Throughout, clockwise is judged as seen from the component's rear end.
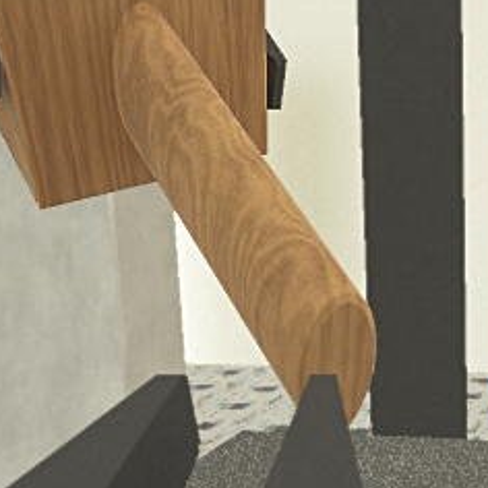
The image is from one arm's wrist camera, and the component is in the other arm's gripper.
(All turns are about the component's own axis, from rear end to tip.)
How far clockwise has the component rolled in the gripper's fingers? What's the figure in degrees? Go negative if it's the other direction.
+15.9
